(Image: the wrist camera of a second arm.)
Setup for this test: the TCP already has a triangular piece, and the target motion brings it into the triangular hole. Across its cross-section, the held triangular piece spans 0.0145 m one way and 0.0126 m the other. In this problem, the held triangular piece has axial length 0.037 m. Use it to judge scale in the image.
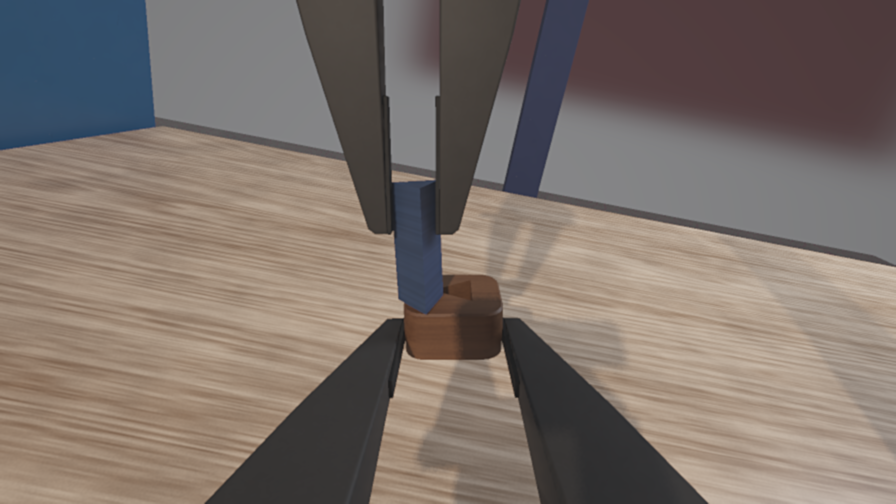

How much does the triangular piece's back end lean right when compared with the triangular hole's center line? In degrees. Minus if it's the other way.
-1
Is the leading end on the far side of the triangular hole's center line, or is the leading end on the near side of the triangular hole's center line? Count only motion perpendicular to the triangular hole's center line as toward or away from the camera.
Near side
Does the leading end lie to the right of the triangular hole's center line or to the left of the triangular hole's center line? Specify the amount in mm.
Left, 12 mm
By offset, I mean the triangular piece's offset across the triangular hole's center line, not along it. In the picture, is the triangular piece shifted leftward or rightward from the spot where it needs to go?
It's shifted leftward.
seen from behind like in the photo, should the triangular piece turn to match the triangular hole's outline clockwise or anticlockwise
anticlockwise
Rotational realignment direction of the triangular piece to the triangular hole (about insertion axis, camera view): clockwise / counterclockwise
counterclockwise
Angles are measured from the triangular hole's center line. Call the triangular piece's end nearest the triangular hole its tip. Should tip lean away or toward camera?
away
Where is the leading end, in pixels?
[422, 302]
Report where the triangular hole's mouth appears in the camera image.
[458, 290]
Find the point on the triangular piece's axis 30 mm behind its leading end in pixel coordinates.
[417, 208]
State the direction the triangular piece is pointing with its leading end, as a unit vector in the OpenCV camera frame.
[0.03, 0.95, 0.32]
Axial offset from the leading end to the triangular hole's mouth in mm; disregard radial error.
0 mm
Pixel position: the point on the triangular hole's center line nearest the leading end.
[458, 288]
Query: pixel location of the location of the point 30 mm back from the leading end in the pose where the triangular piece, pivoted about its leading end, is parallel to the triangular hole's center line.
[418, 210]
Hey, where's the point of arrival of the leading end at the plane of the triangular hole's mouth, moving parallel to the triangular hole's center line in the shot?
[422, 303]
